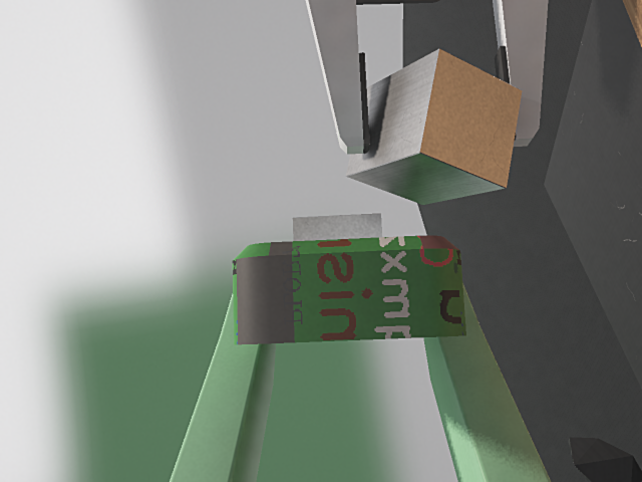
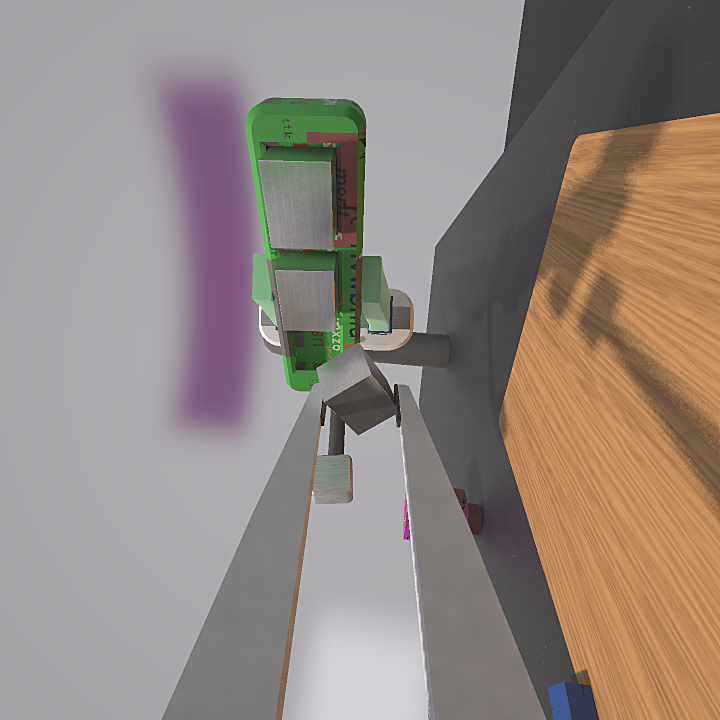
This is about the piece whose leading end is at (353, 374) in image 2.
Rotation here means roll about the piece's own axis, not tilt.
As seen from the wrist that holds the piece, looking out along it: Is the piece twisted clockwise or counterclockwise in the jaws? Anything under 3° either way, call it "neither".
Counterclockwise
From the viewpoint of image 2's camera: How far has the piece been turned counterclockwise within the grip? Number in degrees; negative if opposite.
30
